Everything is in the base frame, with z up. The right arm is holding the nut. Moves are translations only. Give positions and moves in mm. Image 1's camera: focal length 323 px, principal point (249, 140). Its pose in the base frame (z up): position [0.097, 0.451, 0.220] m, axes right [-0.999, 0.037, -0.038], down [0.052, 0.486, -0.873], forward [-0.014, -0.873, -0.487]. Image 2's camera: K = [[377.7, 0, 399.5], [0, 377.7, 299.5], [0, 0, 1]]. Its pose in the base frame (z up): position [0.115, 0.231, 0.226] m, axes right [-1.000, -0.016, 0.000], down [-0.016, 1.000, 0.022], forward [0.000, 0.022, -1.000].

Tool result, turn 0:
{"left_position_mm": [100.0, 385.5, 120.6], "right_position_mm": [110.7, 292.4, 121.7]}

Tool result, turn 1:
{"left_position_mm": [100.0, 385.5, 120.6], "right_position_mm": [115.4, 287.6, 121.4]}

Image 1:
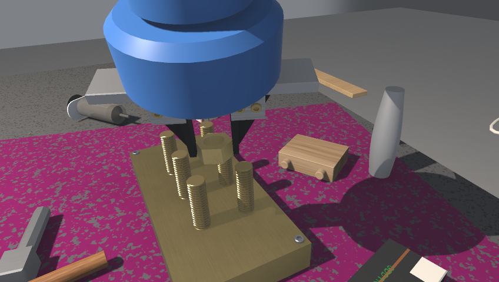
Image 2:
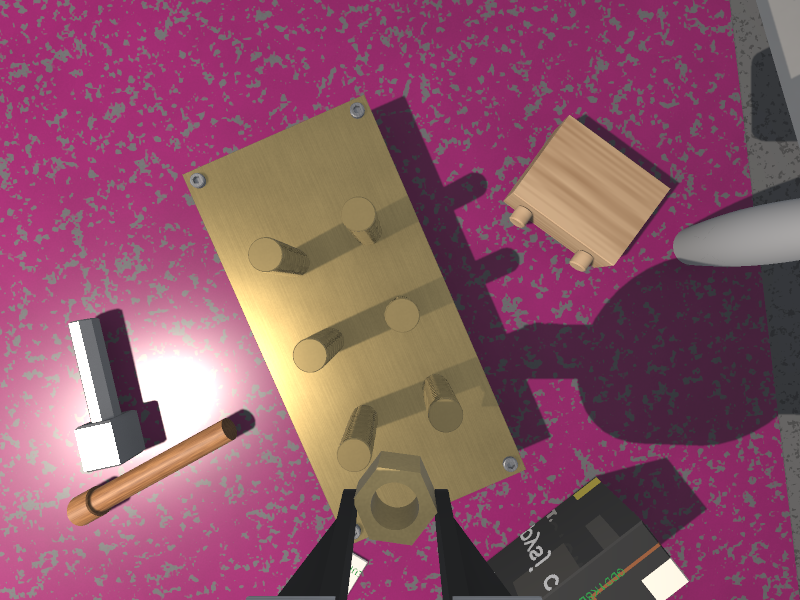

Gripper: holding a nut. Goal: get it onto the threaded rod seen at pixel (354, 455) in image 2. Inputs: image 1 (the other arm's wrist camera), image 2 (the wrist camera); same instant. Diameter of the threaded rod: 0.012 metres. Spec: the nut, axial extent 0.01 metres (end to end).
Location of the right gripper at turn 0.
[110.7, 292.4, 121.7]

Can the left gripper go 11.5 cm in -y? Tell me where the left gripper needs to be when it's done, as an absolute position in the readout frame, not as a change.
[100.0, 270.5, 120.6]

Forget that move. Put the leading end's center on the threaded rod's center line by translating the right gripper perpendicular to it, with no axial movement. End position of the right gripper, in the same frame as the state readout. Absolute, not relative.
[129.9, 286.8, 121.4]
